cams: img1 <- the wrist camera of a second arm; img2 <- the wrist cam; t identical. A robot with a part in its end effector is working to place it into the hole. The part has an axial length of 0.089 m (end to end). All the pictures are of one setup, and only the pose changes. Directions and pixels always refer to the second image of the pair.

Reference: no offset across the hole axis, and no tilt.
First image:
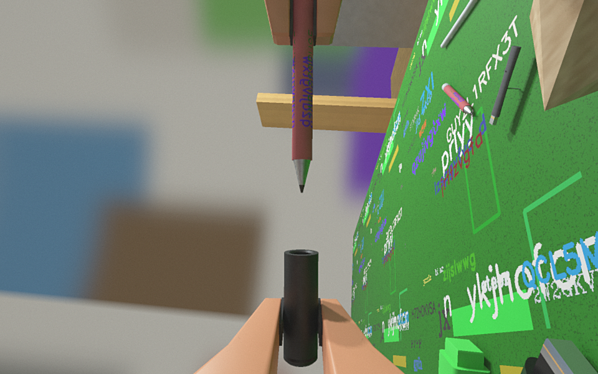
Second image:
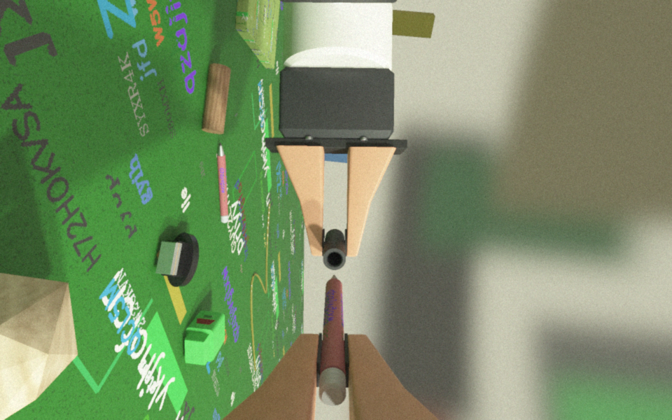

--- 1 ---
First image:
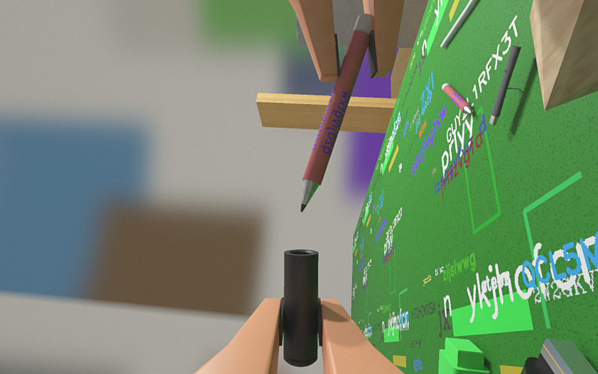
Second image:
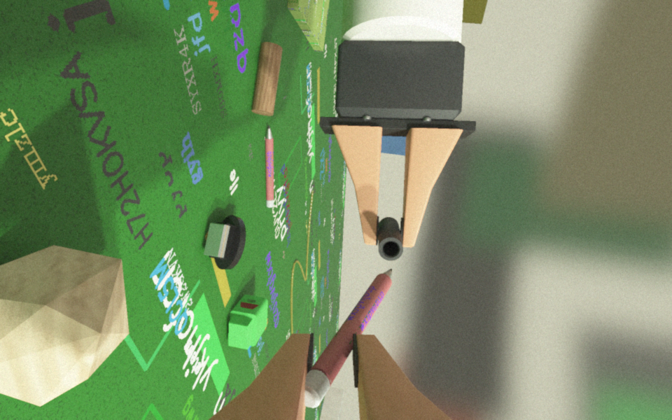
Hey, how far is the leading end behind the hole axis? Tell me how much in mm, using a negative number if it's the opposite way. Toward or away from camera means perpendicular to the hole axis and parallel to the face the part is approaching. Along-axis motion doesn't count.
4.8

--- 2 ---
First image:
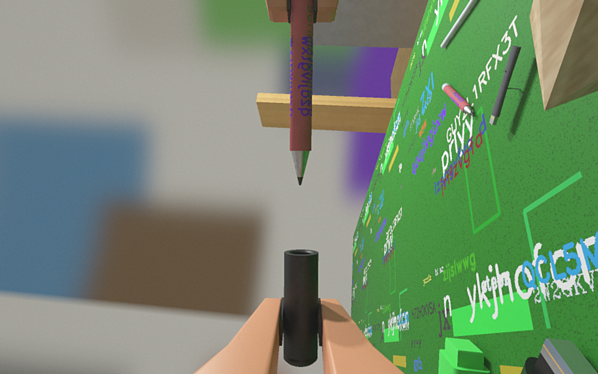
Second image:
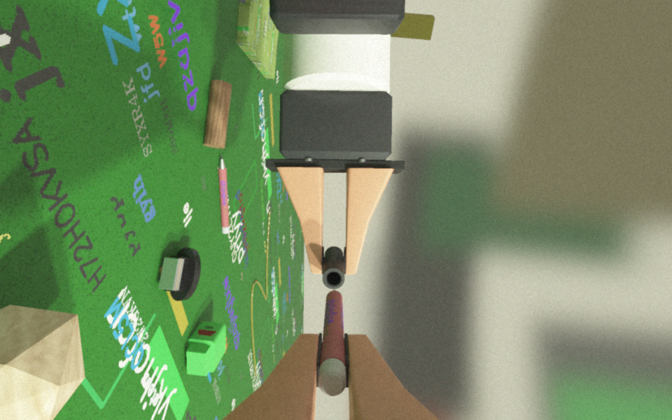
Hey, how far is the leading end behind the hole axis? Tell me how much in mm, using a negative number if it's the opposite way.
-5.2
